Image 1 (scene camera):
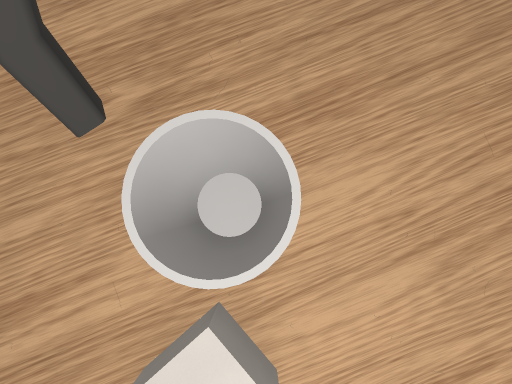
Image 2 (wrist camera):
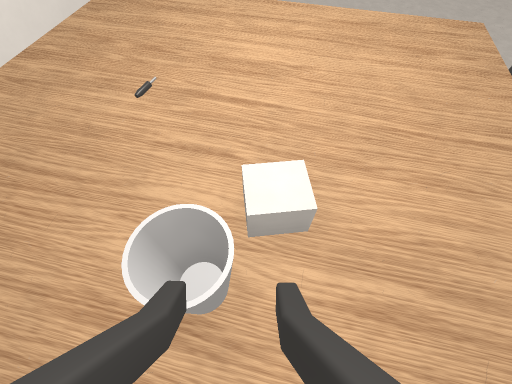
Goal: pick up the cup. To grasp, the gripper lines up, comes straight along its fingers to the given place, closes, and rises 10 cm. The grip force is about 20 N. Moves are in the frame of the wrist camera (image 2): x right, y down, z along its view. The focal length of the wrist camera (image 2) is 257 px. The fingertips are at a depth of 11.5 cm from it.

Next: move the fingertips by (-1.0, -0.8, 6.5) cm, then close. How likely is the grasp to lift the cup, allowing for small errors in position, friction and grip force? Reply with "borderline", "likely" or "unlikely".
likely

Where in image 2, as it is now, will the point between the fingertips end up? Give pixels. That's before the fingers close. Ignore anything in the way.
(226, 248)
